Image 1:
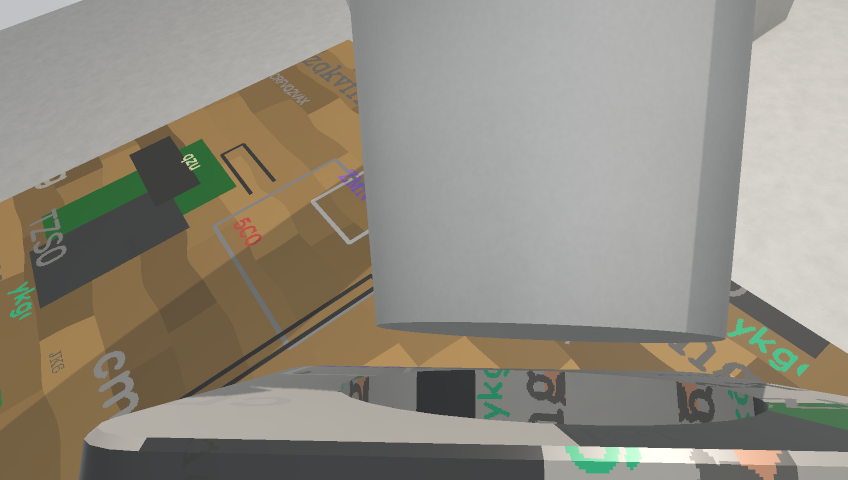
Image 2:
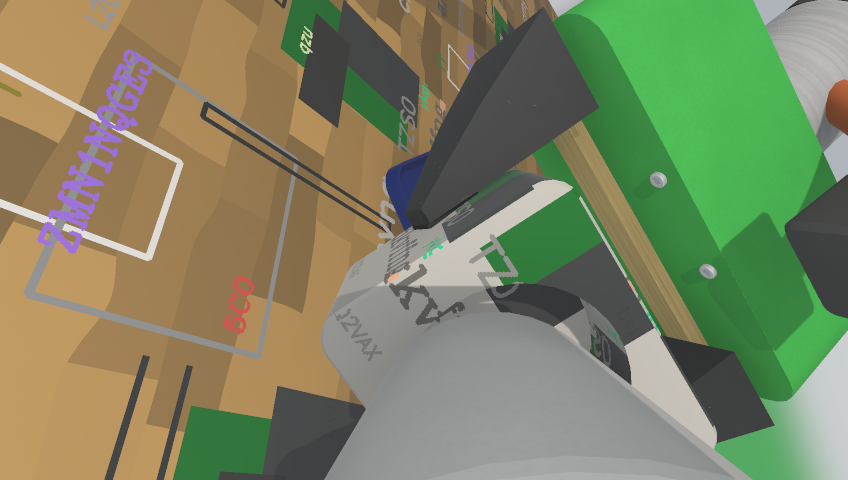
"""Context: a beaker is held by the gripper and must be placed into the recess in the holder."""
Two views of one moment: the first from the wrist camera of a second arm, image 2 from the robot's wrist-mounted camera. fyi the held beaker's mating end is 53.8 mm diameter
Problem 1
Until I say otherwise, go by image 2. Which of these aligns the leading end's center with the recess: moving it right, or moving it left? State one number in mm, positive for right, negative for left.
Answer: 8
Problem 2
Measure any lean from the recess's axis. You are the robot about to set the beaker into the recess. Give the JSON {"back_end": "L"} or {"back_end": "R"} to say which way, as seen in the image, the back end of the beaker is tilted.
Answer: {"back_end": "L"}
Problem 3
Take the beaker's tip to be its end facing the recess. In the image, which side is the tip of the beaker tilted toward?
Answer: Right
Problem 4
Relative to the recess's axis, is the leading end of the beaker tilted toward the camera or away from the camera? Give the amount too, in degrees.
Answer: 1° away
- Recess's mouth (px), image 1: x=534, y=386
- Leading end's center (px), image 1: x=537, y=334
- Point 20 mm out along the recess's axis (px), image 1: x=530, y=254
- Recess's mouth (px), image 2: x=517, y=394
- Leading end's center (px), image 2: x=491, y=420
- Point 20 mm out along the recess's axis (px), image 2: x=538, y=443
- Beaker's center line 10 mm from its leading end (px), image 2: x=496, y=447
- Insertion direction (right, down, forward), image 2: [-0.03, -0.21, 0.98]
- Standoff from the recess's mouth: 8 mm
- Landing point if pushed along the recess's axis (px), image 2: x=486, y=403
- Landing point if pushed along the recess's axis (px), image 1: x=538, y=381
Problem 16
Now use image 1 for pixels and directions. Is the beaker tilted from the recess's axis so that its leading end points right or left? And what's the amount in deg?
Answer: 1° left
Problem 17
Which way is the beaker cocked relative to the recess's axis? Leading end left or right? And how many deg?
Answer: 1° left
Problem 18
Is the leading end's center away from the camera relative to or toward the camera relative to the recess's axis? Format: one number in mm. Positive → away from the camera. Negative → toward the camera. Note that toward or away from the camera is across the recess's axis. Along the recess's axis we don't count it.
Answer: 8
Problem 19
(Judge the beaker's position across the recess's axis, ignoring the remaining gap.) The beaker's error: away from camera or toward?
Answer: Away from the camera.
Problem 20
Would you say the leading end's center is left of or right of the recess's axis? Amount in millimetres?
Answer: 1 mm right
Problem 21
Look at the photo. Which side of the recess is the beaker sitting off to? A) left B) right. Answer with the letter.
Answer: B
